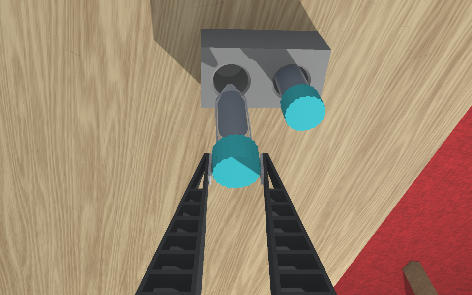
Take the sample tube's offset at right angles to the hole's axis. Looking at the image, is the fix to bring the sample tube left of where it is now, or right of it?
The fix is to bring it right.
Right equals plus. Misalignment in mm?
-1.1 mm
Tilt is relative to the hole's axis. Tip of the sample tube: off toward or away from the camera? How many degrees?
Toward, 8°
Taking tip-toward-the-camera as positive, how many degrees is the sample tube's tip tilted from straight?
8 degrees
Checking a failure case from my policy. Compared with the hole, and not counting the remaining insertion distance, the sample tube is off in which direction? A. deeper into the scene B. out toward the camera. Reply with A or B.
B
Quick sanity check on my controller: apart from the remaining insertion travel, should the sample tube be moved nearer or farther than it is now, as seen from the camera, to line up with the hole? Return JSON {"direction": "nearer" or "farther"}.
{"direction": "farther"}
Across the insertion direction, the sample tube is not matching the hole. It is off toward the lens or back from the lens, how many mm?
Toward the lens, 1.9 mm.
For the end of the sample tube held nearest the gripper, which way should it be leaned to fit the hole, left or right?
right
